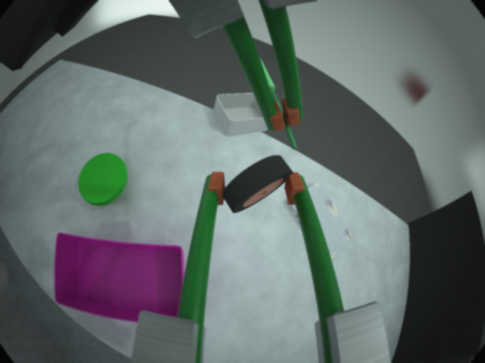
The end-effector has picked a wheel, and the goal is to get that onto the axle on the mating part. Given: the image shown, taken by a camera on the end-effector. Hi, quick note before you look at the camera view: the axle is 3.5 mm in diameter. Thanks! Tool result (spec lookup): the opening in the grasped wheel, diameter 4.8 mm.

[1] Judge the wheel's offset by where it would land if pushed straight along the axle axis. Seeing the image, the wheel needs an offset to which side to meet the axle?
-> The right
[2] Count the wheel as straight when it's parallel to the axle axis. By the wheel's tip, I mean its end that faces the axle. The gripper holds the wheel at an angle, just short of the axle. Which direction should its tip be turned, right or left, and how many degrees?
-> Right, 20 degrees
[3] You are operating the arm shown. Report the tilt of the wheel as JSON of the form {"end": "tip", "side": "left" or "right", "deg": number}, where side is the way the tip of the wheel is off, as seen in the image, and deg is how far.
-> {"end": "tip", "side": "left", "deg": 20}
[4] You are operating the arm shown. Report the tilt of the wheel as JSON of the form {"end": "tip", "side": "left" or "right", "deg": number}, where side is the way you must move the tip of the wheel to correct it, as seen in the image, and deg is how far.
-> {"end": "tip", "side": "right", "deg": 20}
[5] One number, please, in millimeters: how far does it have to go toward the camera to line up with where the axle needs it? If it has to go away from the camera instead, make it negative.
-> -9.2 mm
